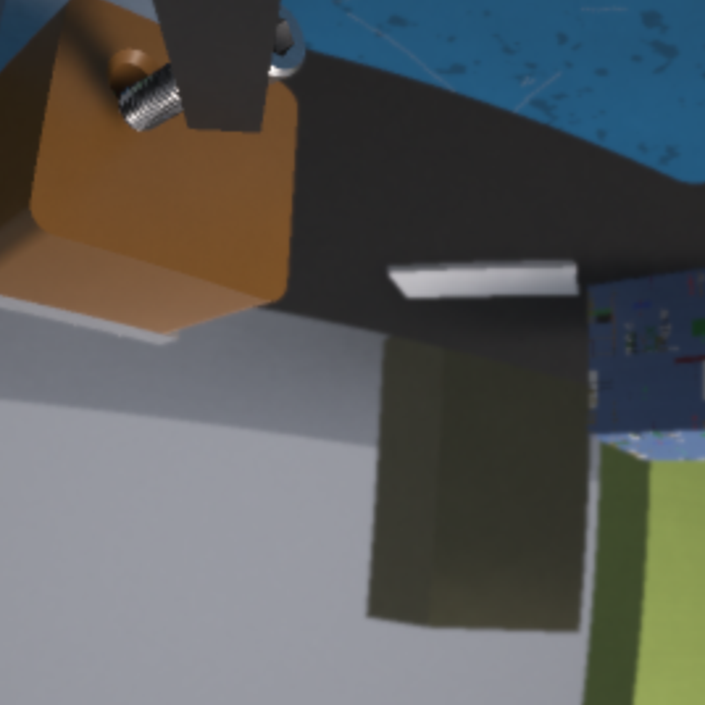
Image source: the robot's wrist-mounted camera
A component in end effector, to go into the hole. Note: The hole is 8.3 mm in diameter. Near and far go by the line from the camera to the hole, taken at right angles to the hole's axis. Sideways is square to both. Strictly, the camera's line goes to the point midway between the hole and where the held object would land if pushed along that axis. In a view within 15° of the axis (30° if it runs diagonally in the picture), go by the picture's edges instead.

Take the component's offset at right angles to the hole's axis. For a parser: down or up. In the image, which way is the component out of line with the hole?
down
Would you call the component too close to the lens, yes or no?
Yes
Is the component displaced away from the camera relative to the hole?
No
